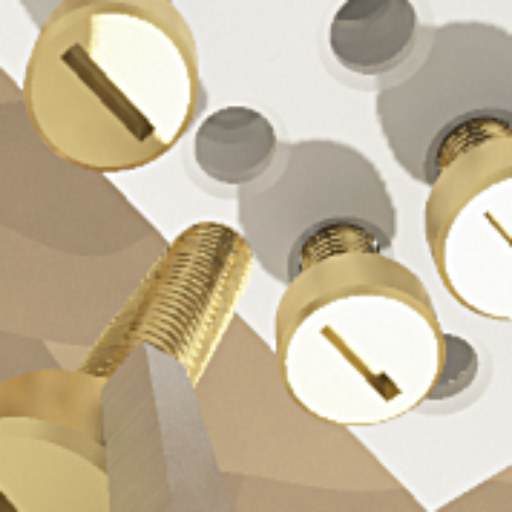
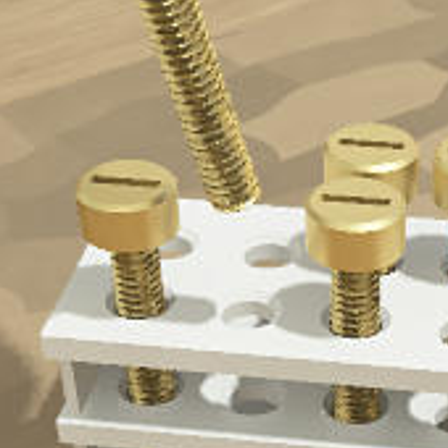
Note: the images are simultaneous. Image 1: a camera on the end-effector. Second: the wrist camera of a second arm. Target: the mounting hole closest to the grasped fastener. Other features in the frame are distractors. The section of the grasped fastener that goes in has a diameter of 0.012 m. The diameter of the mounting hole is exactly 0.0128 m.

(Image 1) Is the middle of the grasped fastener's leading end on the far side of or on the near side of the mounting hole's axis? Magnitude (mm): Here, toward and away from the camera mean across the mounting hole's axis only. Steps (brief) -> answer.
Image 1: leading end at [211, 260], mounting hole at [235, 149]
Image 2: leading end at [236, 199], mounting hole at [247, 308]
Let g be the gap along the axis, d the offset away from image 1's camera, and s the offset to the right in image 1
s ≈ -4.0 mm
In image 1 it looks 14.6 mm out along the axis: 0.34 g + 0.94 d + 0.03 s = 14.6
In image 2 it looks 24.3 mm out along the axis: 0.82 g - 0.44 d + 0.35 s = 24.3
Solving: g = 33.3 mm, d = 3.6 mm
So: 3.6 mm to the far side
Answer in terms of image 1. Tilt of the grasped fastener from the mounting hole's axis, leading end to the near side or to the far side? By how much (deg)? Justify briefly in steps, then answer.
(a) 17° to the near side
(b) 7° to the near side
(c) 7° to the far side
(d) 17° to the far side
Leading end at [211, 260]
50 mm back along its center line: [118, 406]
If it were straight, that would be at [214, 463]
The difference has a component of 52.6 px to the near side
At about 8.18 px/mm, that's 52.6 / 8.18 = 6.4 mm
Its back end leans asin(6.4 / 50) = 7° that way, so its leading end points to the far side
So: c
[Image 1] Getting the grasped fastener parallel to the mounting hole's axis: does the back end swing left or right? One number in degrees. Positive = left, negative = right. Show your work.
Leading end at [211, 260]
50 mm back along its center line: [118, 406]
If it were straight, that would be at [214, 463]
The difference has a component of 92.6 px left
At about 9.73 px/mm, that's 92.6 / 9.73 = 9.5 mm
Its back end leans asin(9.5 / 50) = 11° that way, so its leading end points right
So: -11
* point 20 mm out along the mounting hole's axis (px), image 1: [238, 198]
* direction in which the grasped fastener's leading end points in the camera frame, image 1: [0.35, -0.38, 0.86]
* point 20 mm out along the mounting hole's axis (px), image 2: [242, 237]
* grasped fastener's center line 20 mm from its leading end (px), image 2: [208, 120]
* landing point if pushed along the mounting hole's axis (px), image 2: [244, 321]
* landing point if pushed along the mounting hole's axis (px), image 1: [210, 172]
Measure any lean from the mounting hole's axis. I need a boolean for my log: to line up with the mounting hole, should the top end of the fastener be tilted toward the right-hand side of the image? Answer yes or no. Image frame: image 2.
yes
